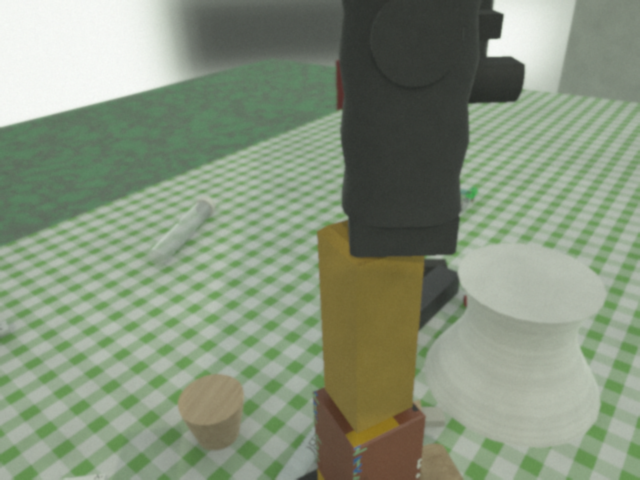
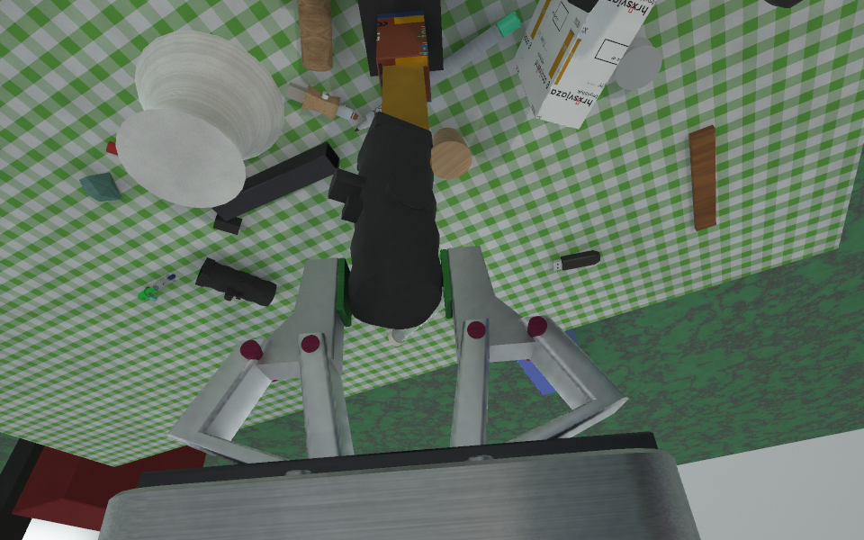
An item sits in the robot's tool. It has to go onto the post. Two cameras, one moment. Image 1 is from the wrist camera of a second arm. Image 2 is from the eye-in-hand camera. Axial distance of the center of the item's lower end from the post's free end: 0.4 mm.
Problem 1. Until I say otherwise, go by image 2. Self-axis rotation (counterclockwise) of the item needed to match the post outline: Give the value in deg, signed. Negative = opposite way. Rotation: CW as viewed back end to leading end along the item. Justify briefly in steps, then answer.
Across its leading end, its midline runs from [366, 134] to [420, 154]
Matched to the post, that would run from [365, 147] to [423, 142]
So it's rolled about 29° clockwise
Final answer: 29
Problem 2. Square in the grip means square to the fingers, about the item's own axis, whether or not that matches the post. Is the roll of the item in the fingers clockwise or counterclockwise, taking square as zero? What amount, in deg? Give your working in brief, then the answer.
Across its leading end, its midline runs from [366, 134] to [420, 154]
Square in the fingers, that would run from [365, 147] to [423, 142]
So it's rolled about 29° clockwise
Final answer: 29 deg clockwise
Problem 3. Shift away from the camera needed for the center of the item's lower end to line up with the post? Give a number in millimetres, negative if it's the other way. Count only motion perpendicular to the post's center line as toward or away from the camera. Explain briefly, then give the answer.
Image 2: leading end at [394, 144], post at [407, 152]
Image 1: leading end at [397, 230], post at [369, 229]
Let g be the gap along the axis, d the offset away from image 2's camera, and s the offset to the right in image 2
s ≈ -5.1 mm
In image 2 it looks -3.0 mm out along the axis: 0.57 g + 0.82 d + 0.02 s = -3.0
In image 1 it looks -0.2 mm out along the axis: 0.87 g + 0.43 d - 0.23 s = -0.2
Solving: g = 0.3 mm, d = -3.7 mm
Final answer: 3.7
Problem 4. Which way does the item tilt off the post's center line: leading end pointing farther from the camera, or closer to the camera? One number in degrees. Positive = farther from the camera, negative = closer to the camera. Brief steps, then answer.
If it were straight, the item would be seen about 34° from end-on
It's seen about 34° from end-on
Its back end leans 34 - 34 = 0°
Final answer: 0
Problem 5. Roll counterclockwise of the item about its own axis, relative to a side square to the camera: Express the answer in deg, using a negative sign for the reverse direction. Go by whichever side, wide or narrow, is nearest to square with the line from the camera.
-23
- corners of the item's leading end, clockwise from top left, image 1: [347, 209], [438, 207], [457, 256], [349, 258]
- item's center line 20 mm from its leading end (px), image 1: [401, 146]
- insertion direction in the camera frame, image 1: [0.04, 0.86, 0.51]
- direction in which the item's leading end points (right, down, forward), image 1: [0.04, 0.86, 0.51]
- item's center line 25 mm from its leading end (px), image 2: [394, 186]
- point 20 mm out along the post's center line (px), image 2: [408, 185]
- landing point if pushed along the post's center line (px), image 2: [394, 144]
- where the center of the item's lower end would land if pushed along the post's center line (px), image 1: [397, 232]
